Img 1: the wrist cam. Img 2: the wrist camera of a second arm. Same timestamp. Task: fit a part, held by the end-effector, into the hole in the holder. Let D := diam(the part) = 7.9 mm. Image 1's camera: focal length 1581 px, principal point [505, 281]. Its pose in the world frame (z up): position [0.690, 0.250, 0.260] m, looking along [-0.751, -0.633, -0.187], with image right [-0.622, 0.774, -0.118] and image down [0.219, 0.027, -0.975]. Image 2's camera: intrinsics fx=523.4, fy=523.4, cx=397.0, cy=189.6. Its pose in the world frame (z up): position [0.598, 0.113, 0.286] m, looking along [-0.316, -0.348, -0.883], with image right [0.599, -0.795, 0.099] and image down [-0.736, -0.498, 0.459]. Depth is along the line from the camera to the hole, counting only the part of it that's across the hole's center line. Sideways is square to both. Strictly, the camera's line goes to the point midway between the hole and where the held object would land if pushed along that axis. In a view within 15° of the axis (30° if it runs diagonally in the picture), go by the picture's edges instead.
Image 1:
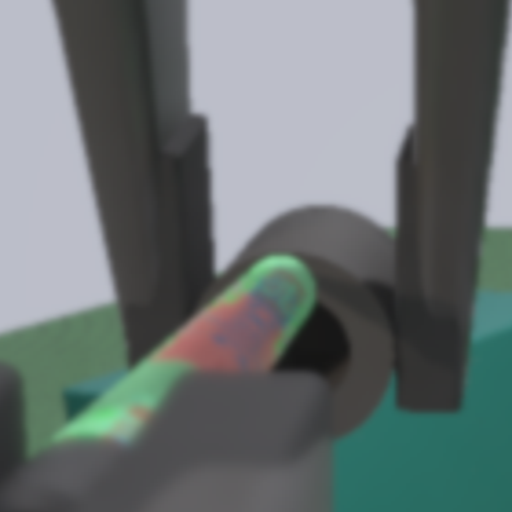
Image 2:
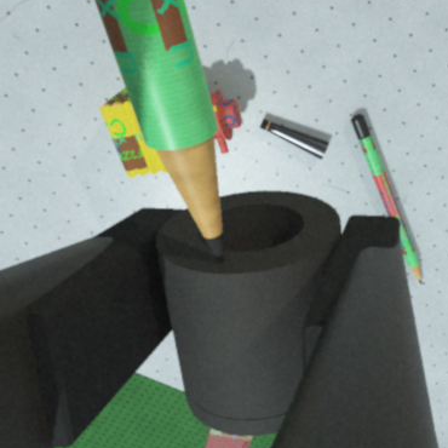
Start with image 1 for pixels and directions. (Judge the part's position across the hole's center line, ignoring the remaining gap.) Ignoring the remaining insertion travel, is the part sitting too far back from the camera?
No.
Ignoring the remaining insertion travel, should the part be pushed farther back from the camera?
Yes.
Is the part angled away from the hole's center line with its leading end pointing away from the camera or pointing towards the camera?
Away
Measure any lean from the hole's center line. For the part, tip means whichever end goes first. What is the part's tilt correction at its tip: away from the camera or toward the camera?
The tip needs 9° toward the camera.
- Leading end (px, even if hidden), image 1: [296, 273]
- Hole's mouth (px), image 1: [291, 351]
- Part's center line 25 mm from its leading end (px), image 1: [274, 298]
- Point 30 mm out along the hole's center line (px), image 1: [244, 433]
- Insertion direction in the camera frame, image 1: [0.04, -0.26, 0.96]
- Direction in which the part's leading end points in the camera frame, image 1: [-0.03, -0.12, 0.99]
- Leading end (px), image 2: [221, 260]
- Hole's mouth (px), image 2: [252, 225]
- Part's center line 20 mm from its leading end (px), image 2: [178, 121]
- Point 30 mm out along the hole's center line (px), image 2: [229, 16]
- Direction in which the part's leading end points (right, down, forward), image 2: [0.06, 0.85, 0.53]
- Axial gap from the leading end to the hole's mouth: 0.2 mm
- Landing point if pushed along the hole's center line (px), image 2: [221, 262]
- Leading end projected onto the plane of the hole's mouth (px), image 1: [296, 272]
